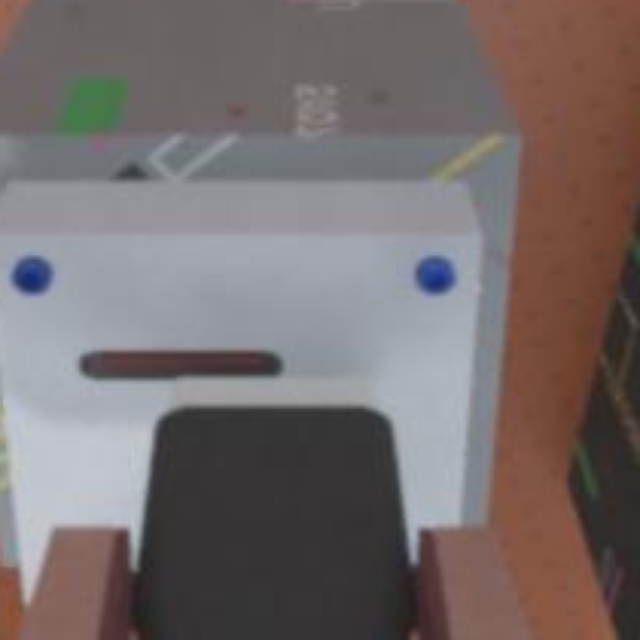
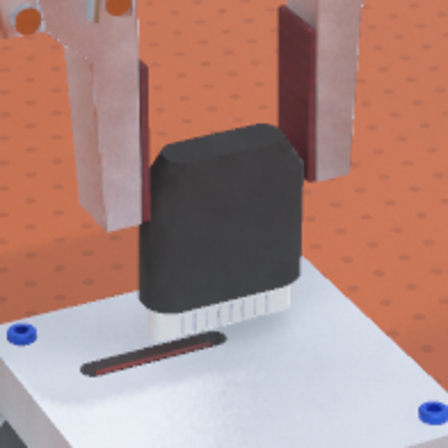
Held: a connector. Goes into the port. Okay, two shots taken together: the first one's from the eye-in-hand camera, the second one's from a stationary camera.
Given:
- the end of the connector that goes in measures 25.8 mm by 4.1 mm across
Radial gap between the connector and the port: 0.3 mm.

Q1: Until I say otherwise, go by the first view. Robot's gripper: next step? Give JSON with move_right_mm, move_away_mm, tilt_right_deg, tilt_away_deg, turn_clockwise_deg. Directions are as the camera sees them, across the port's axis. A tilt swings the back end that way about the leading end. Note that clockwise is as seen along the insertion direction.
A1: {"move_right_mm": -11.9, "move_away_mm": 0.4, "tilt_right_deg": 0, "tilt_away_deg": -3, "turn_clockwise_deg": 0}
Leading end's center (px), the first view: [273, 388]
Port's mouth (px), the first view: [180, 365]
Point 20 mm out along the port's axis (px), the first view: [164, 505]
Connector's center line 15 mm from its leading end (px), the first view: [274, 499]
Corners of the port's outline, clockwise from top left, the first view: [78, 351], [282, 351], [281, 380], [80, 380]
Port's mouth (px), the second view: [154, 353]
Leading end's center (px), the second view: [219, 319]
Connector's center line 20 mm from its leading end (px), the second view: [221, 215]
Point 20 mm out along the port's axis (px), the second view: [152, 246]
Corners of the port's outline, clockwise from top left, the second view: [76, 365], [217, 329], [230, 342], [88, 379]
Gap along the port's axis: 3 mm
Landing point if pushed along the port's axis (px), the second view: [219, 337]
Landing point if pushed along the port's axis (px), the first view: [273, 367]
